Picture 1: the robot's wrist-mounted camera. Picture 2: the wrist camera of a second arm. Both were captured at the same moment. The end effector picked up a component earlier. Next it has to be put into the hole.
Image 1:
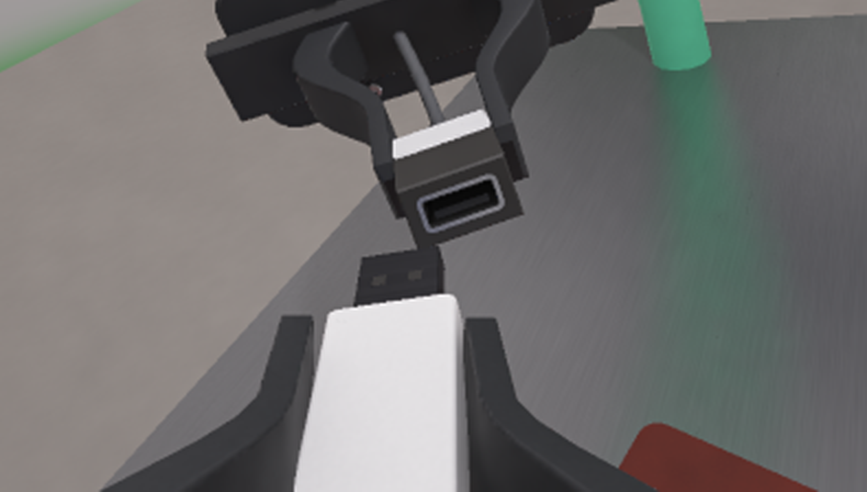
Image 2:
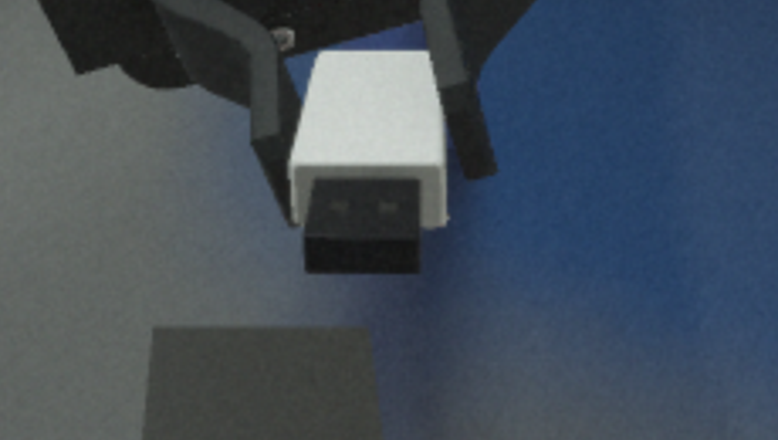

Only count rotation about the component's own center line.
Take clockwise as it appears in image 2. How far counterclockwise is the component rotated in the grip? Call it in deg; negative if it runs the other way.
-14

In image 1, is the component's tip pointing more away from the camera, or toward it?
away
